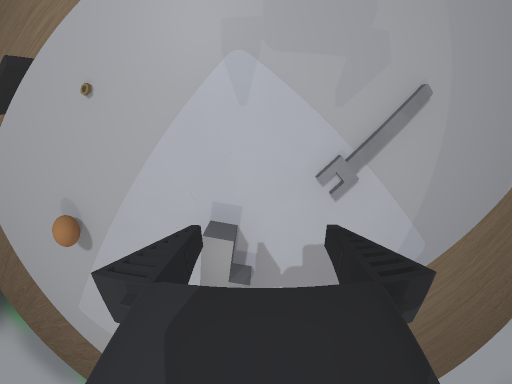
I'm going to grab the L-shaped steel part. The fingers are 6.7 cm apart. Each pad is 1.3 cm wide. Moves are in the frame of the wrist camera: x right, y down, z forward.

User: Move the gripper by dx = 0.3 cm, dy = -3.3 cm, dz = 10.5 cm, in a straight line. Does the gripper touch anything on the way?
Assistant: Yes
